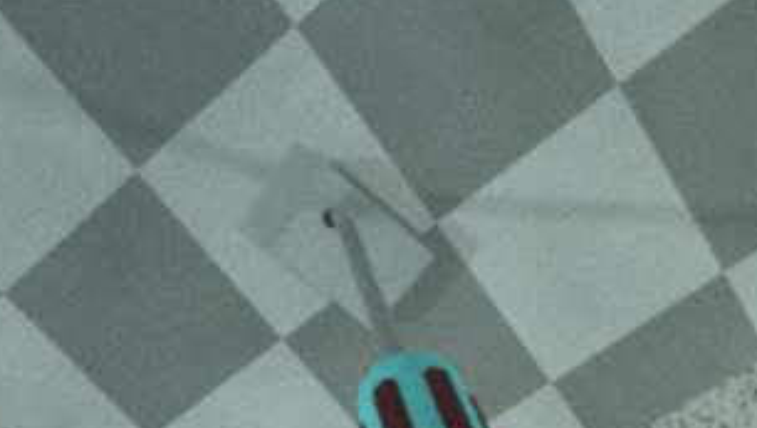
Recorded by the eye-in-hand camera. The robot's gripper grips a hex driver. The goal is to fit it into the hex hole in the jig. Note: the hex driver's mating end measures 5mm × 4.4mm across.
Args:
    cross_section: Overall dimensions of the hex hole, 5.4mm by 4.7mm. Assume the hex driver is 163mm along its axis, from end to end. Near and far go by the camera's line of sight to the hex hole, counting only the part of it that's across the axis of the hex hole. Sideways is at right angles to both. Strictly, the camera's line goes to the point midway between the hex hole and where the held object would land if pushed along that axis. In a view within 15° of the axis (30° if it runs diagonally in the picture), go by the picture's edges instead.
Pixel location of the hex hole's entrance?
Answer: (331, 218)

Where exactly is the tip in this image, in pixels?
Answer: (340, 213)

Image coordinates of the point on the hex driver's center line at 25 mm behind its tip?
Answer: (356, 256)

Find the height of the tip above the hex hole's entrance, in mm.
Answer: 2.6

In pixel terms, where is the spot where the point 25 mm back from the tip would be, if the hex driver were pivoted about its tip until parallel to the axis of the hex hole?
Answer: (324, 240)

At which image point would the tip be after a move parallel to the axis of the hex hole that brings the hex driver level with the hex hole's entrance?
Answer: (342, 210)

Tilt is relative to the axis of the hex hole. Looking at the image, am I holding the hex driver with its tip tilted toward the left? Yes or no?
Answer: Yes

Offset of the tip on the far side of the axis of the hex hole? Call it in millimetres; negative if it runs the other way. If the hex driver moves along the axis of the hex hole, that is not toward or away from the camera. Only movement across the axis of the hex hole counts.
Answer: -3.4

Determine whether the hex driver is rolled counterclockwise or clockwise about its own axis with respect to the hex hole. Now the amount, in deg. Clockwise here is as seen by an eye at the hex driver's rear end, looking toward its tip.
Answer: Unclear from this view: probably between 0 deg and 31 deg counterclockwise. A closer look or another angle would help.
